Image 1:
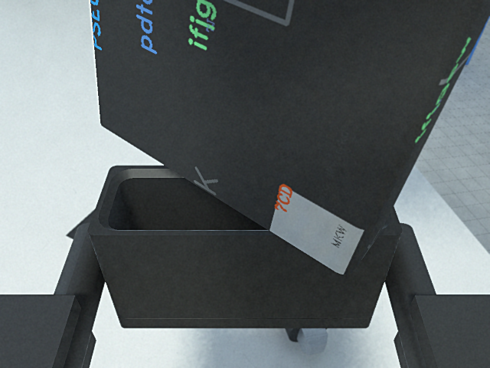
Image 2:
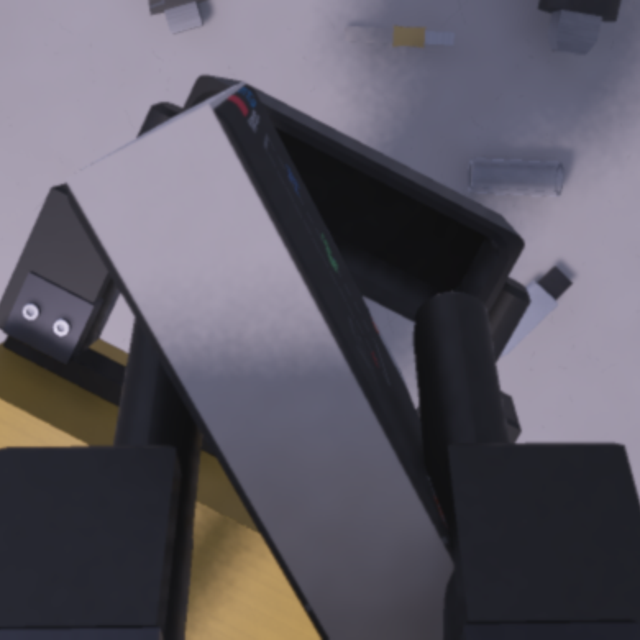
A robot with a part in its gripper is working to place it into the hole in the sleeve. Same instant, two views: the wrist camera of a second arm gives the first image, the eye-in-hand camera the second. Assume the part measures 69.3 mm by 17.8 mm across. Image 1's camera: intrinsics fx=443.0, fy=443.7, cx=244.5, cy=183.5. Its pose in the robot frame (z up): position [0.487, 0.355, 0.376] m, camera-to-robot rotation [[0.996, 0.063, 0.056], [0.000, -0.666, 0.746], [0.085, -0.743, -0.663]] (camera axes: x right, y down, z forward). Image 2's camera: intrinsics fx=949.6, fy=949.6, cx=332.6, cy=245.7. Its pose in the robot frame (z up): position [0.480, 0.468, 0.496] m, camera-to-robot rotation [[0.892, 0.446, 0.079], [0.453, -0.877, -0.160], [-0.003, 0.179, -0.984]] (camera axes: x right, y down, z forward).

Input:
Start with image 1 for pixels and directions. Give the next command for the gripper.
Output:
Tilt the part's rear end 8° to the left, pivoting on its leading end. Roll it 36° anticlockwise, as seen from its rear end. Shift the part 0.0037 m to the right and 0.0097 m away from the viewer. Then slide it straight in.

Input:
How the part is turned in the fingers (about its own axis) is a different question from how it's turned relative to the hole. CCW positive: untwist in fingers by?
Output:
-27°

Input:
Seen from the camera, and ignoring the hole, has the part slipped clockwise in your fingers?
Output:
No
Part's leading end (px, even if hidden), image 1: (229, 173)
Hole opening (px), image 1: (245, 197)
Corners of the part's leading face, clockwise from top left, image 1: (97, 123), (148, 99), (381, 230), (347, 279)
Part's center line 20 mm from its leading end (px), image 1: (241, 96)
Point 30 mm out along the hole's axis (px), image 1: (245, 100)
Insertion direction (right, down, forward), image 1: [0.00, 0.75, 0.67]
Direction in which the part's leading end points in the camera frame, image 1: [-0.14, 0.75, 0.65]
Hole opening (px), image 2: (335, 212)
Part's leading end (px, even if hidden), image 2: (291, 255)
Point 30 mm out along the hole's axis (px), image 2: (322, 229)
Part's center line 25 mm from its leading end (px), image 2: (292, 285)
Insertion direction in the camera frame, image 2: [0.08, -0.14, 0.99]
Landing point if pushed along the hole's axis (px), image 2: (300, 244)
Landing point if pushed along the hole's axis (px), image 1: (231, 223)

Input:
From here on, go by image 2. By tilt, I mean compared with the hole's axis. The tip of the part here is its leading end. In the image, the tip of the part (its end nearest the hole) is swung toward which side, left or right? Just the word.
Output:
left

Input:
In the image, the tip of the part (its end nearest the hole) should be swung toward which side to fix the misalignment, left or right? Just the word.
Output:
right
